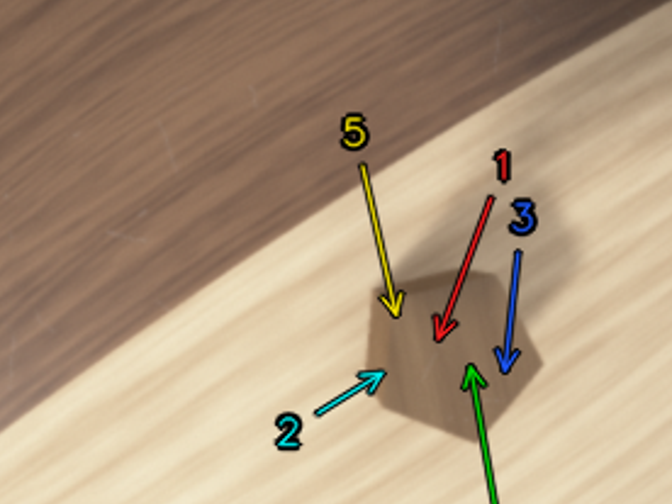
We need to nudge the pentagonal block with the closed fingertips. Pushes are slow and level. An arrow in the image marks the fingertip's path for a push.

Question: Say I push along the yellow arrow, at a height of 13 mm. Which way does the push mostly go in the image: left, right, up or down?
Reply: down

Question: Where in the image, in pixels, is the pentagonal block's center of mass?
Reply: (443, 348)

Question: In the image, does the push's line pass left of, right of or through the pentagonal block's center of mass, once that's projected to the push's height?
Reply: Left of it

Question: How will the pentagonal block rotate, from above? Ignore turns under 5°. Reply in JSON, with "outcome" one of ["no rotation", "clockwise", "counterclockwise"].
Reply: {"outcome": "counterclockwise"}
